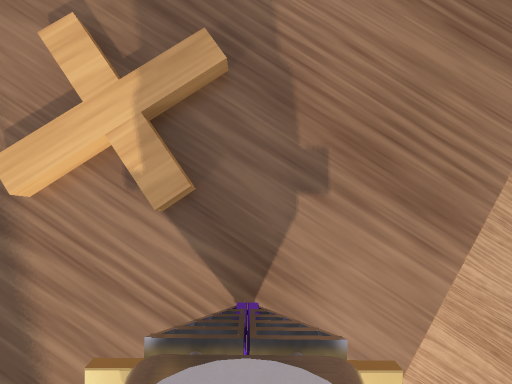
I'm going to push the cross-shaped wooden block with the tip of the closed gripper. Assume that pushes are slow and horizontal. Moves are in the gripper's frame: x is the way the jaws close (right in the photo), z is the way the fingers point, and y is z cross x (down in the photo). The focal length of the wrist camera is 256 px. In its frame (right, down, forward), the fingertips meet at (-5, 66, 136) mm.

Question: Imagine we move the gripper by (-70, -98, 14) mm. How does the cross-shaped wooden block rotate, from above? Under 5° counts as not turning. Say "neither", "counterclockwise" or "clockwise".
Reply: neither

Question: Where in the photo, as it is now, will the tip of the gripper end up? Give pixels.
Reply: (128, 132)

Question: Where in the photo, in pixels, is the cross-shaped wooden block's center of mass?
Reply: (117, 111)
